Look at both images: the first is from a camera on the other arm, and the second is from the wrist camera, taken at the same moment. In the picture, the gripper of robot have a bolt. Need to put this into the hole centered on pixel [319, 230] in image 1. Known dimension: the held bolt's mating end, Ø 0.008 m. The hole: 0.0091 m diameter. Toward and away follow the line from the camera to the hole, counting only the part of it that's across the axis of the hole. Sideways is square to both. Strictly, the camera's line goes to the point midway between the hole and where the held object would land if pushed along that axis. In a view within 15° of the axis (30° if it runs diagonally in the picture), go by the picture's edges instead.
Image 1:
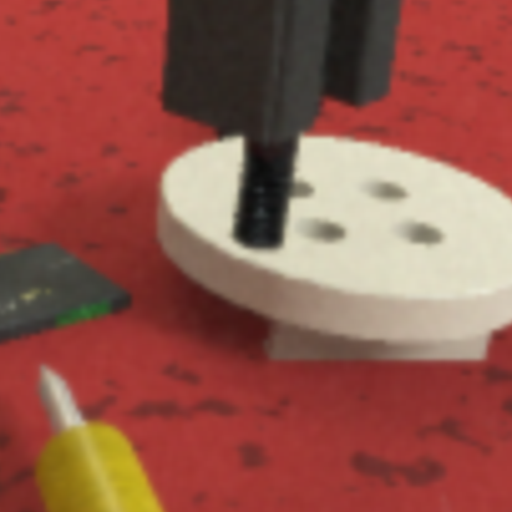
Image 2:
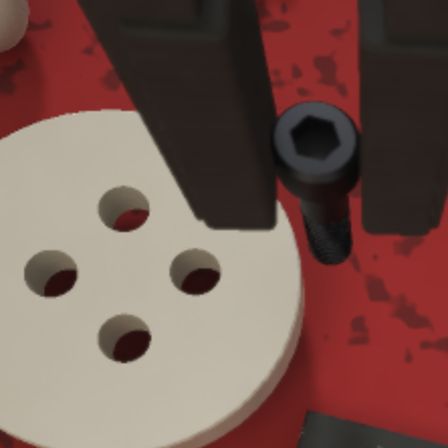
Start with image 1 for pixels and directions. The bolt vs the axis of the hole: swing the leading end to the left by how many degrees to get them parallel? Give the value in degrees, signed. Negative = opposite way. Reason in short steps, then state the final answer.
Leading end at [257, 241]
10 mm back along its center line: [267, 176]
If it were straight, that would be at [266, 176]
The difference has a component of 0.8 px to the right
At about 7.02 px/mm, that's 0.8 / 7.02 = 0.1 mm
Its tail end leans asin(0.1 / 10) = 1° that way, so its leading end points to the left
Final answer: -1
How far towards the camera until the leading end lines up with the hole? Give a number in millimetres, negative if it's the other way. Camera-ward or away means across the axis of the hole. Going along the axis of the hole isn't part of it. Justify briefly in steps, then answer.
Image 1: leading end at [257, 241], hole at [319, 230]
Image 2: leading end at [330, 246], hole at [195, 271]
Let g be the gap along the axis, d the offset away from image 1's camera, and s the offset to the right in image 1
s ≈ -9.1 mm
In image 1 it looks -3.1 mm out along the axis: 0.92 g + 0.39 d + 0.01 s = -3.1
In image 2 it looks 23.1 mm across the axis (right is positive): -1.0 d + 0.01 s = 23.1
Solving: g = 6.6 mm, d = -23.2 mm
Final answer: -23.2
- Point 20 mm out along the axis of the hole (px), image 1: [337, 111]
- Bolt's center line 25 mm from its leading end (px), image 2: [318, 159]
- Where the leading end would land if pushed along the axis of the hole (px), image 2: [332, 262]
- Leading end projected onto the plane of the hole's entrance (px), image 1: [251, 281]
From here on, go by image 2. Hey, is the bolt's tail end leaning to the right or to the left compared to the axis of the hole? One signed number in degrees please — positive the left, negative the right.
+1
